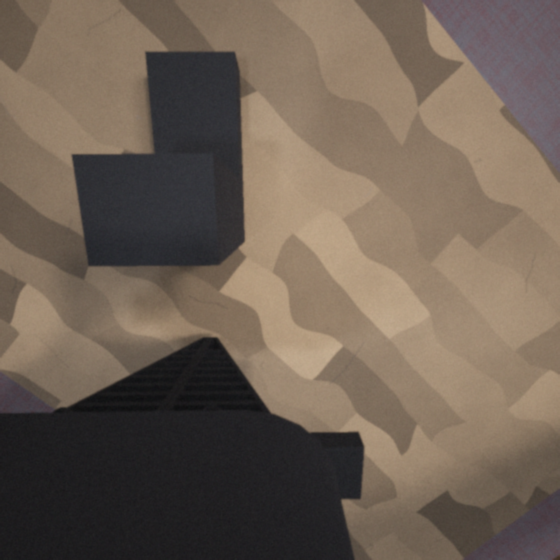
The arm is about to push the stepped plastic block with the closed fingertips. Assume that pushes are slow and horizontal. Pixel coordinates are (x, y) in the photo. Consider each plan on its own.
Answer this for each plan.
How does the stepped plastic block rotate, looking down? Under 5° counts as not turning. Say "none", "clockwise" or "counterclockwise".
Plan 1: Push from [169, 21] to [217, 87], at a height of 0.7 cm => clockwise
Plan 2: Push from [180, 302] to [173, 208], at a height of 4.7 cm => none
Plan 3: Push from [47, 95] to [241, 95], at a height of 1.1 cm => clockwise
